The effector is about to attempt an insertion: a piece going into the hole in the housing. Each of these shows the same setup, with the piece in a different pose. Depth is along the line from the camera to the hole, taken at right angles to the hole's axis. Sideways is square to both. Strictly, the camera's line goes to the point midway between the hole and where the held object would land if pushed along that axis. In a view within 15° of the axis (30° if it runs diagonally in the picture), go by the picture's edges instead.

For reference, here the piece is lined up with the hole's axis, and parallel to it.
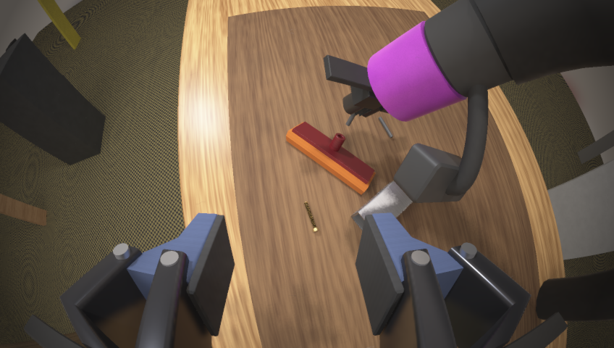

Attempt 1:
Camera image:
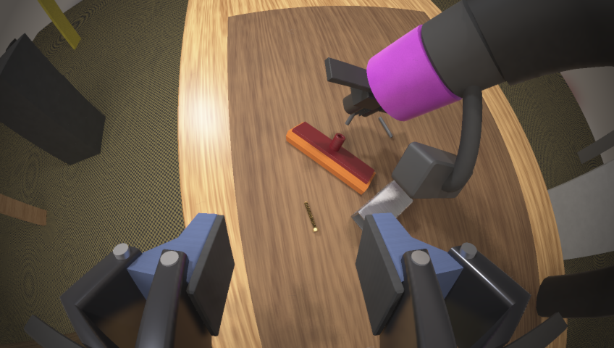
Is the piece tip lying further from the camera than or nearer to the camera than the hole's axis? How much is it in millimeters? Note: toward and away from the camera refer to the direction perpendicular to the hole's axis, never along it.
Further, 6.9 mm
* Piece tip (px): (346, 124)
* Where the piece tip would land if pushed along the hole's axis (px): (341, 133)
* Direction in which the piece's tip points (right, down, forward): [-0.39, 0.67, 0.63]

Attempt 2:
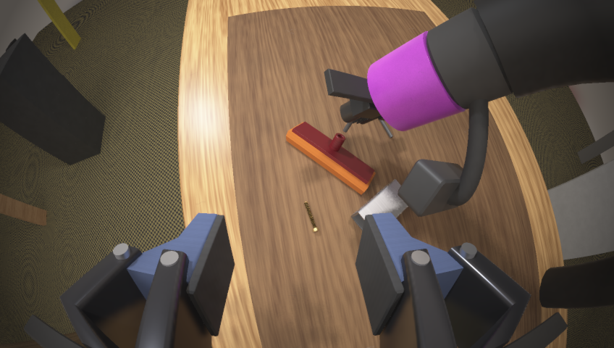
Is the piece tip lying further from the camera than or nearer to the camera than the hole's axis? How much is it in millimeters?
Nearer, 1.5 mm
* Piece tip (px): (344, 130)
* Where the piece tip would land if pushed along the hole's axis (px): (341, 137)
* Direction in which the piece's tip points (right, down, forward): [-0.33, 0.59, 0.74]

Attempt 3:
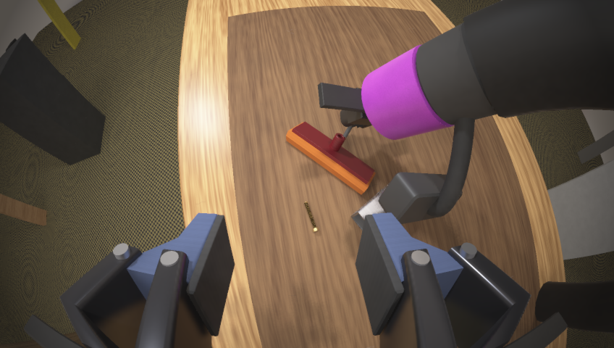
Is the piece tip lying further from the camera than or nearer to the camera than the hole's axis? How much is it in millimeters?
Further, 1.7 mm
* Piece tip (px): (344, 136)
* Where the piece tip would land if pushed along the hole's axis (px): (344, 137)
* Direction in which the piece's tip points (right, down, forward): [-0.40, 0.76, 0.51]

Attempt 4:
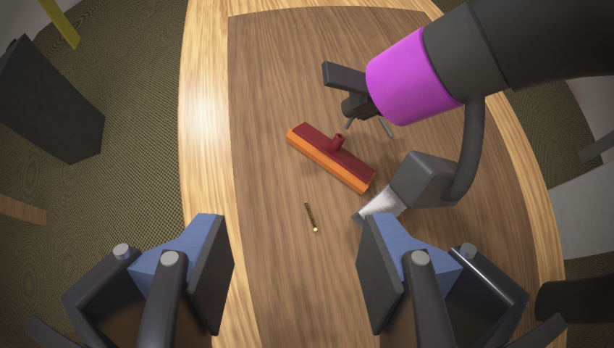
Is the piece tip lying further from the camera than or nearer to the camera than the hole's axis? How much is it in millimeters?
Nearer, 0.4 mm
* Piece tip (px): (346, 128)
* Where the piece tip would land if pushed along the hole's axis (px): (341, 136)
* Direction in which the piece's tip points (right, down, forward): [-0.35, 0.69, 0.63]

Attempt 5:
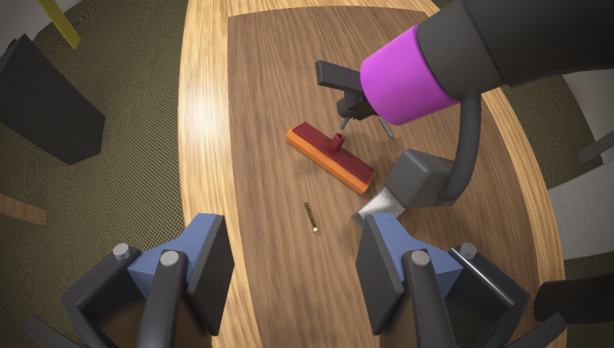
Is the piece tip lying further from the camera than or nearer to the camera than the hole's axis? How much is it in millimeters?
Nearer, 3.4 mm
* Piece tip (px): (341, 128)
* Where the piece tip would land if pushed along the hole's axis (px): (337, 136)
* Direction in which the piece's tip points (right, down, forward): [-0.37, 0.70, 0.61]

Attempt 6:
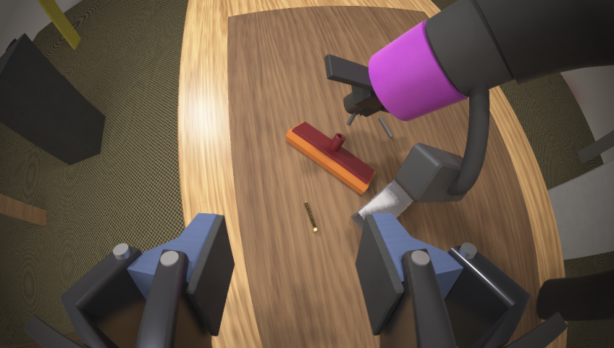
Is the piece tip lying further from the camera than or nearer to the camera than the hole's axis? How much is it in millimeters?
Nearer, 0.4 mm
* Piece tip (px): (348, 124)
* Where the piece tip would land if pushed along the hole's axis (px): (341, 136)
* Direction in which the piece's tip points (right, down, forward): [-0.35, 0.69, 0.64]

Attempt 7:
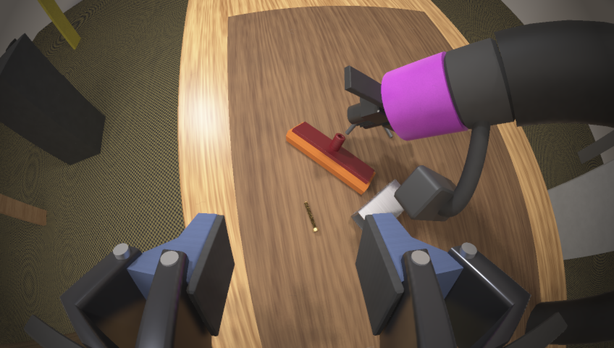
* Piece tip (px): (346, 133)
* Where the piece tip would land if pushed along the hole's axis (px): (344, 137)
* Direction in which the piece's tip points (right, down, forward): [-0.52, 0.62, 0.59]
